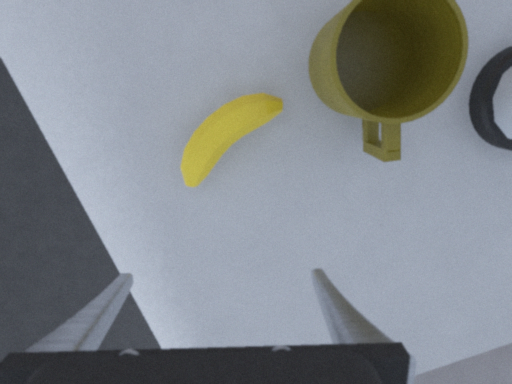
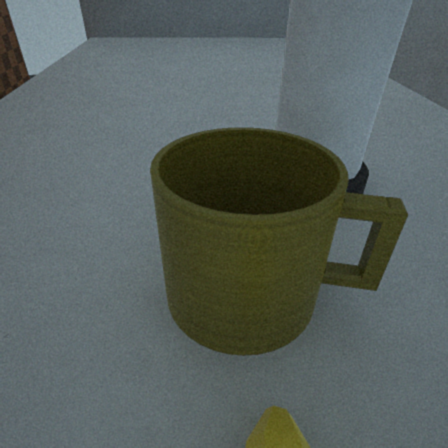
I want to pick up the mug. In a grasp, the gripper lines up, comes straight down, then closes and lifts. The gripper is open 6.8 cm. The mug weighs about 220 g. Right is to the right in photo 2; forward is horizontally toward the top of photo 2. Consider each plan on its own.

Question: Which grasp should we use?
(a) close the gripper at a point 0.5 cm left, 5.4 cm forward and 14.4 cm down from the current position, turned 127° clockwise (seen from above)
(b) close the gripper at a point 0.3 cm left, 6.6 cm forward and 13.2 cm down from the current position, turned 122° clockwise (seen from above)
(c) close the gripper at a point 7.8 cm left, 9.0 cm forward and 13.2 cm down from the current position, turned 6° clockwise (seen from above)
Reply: (c)

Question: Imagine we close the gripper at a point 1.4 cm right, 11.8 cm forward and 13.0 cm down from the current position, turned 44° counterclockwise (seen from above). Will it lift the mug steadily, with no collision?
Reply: No

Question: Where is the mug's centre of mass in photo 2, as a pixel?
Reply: [253, 246]

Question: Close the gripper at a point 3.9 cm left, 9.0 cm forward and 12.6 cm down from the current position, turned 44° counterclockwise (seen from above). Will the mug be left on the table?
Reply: No

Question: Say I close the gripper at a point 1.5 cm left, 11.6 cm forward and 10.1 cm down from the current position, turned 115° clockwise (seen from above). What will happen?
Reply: The fingers miss it, and close on air.

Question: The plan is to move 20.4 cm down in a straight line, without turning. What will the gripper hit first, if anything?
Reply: The banana

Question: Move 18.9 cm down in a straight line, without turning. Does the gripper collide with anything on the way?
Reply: Yes.

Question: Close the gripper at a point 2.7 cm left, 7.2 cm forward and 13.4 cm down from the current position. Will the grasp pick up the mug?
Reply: No.
